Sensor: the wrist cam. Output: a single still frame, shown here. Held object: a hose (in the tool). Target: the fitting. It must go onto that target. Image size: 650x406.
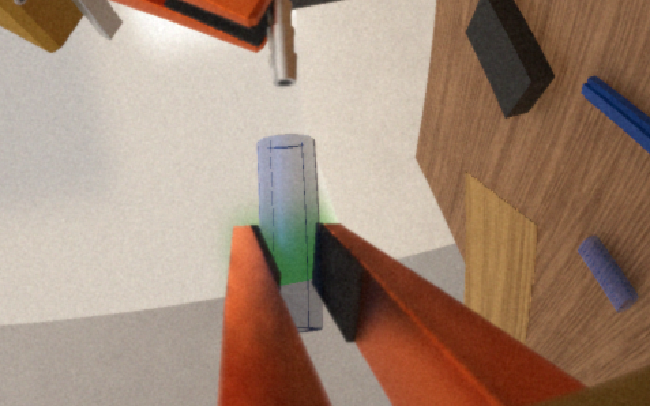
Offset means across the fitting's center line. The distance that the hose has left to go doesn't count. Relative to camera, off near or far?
Far
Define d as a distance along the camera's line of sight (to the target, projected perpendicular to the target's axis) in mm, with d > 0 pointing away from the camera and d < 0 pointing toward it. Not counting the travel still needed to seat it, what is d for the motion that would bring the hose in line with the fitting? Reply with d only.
-3.7
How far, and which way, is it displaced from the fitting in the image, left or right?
0.6 mm left
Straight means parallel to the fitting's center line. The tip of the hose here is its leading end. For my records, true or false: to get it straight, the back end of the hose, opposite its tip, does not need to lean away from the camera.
True
